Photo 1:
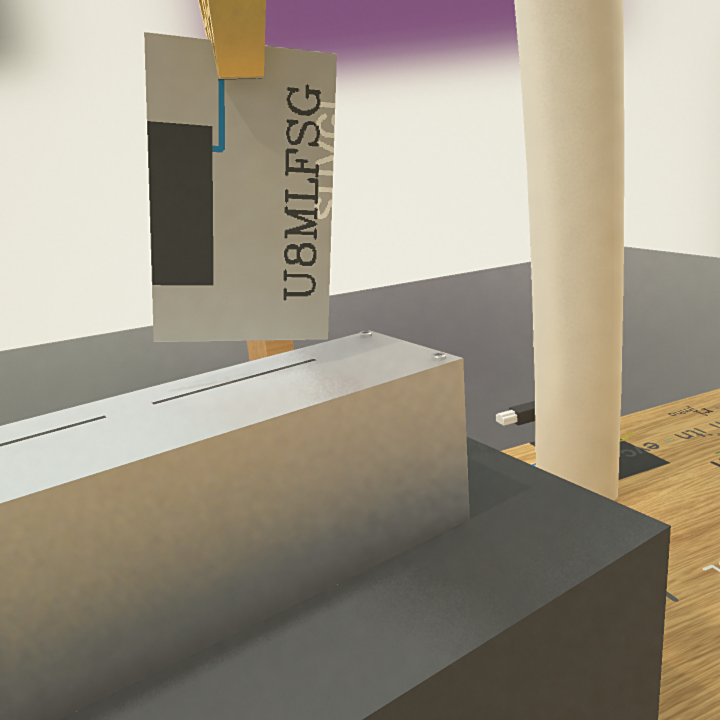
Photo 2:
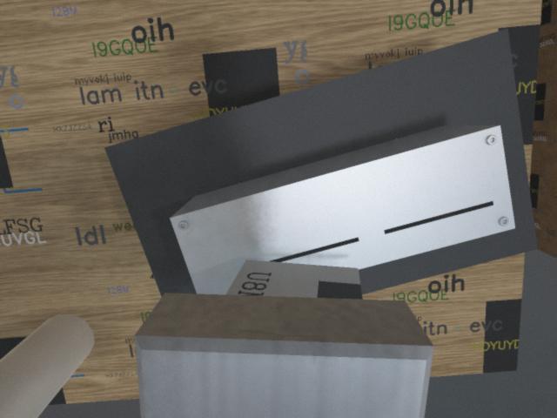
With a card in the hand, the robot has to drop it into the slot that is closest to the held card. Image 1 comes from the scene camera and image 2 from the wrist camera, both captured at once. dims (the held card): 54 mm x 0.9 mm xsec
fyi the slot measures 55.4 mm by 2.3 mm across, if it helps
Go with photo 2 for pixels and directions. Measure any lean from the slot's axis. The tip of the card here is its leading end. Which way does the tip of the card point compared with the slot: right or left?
Right
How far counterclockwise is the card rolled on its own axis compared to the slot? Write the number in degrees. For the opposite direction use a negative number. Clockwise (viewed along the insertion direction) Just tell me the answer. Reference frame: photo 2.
-17
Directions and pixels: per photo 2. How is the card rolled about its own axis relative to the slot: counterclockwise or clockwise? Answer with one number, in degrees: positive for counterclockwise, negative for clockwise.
-17
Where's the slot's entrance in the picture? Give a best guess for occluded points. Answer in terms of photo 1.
(239, 380)
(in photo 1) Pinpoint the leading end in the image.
(243, 340)
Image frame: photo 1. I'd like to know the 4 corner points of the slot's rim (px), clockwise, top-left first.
(151, 402), (313, 358), (316, 360), (153, 404)
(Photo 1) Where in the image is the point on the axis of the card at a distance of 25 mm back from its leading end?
(244, 260)
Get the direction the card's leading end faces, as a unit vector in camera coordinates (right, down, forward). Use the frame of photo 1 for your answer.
[-0.04, 0.97, 0.22]
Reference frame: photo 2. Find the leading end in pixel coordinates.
(301, 264)
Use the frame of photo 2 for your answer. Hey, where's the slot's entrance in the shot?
(306, 253)
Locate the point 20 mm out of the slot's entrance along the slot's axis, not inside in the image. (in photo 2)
(309, 267)
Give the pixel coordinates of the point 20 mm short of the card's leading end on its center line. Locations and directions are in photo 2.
(297, 282)
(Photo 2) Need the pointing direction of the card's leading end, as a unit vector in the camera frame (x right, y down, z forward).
[0.14, -0.25, 0.96]
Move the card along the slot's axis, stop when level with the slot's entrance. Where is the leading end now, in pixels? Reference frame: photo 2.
(299, 255)
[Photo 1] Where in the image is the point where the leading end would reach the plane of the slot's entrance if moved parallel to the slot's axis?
(249, 376)
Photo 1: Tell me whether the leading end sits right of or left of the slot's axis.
Right
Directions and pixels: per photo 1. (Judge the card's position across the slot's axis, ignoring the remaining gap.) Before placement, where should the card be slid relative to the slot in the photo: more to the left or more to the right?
It should be slid more to the left.
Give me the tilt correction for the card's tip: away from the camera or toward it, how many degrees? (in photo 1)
Away from the camera, 3°
